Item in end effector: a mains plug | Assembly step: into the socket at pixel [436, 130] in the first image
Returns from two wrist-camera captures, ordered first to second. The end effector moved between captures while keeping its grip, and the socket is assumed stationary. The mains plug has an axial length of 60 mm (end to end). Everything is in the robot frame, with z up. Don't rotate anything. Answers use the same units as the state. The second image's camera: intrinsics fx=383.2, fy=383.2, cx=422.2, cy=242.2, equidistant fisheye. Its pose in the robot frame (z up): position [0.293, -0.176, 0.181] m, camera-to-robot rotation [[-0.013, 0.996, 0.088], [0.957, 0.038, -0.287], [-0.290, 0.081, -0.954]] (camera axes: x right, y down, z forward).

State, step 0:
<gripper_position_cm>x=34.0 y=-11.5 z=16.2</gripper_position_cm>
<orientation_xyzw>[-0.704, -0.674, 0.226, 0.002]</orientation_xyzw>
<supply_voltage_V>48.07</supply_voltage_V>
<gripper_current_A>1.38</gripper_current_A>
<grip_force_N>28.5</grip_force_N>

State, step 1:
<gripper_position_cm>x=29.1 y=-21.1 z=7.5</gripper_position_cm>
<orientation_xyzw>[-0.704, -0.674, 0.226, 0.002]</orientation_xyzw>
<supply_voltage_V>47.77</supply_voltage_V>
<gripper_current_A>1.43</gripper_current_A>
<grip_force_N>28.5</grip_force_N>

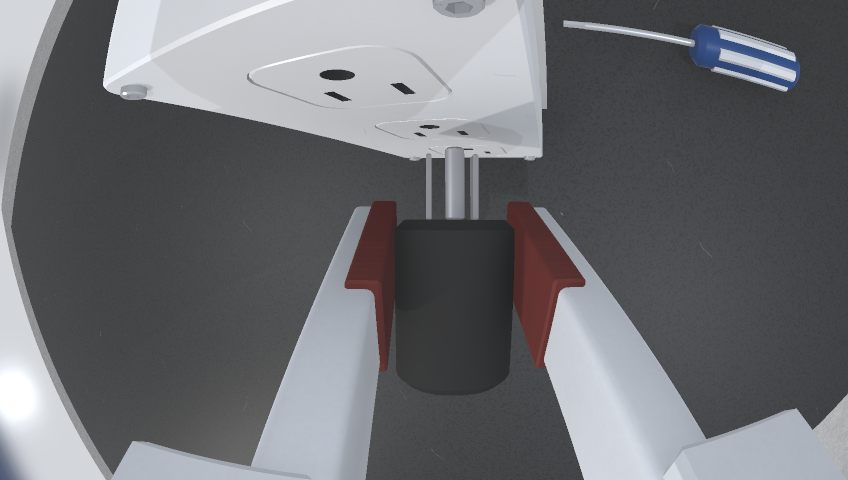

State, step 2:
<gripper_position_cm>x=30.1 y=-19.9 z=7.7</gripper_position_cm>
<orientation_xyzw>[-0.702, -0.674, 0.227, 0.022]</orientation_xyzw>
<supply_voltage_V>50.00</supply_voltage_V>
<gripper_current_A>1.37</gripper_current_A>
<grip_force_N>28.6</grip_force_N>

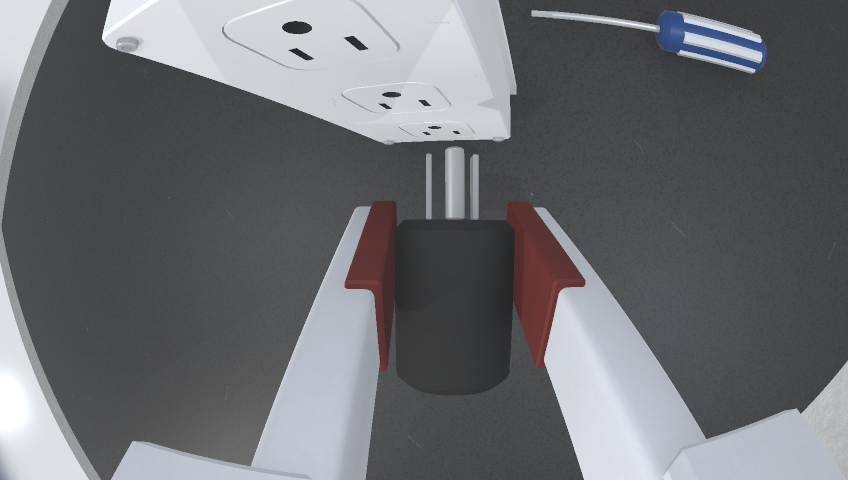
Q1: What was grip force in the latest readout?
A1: 28.6 N
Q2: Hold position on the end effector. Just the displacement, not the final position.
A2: x=0.0 y=0.0 z=0.0
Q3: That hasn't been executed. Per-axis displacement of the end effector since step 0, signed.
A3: x=-3.9 y=-8.4 z=-8.5
